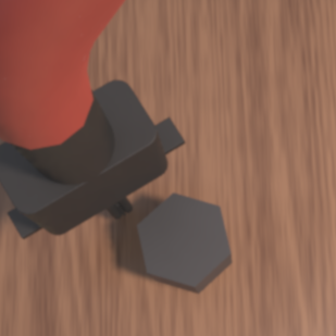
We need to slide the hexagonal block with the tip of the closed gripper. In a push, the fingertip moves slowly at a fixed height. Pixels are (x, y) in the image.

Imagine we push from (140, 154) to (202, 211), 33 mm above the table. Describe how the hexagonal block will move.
It slides, and turns clockwise by about 25° (seen from above).
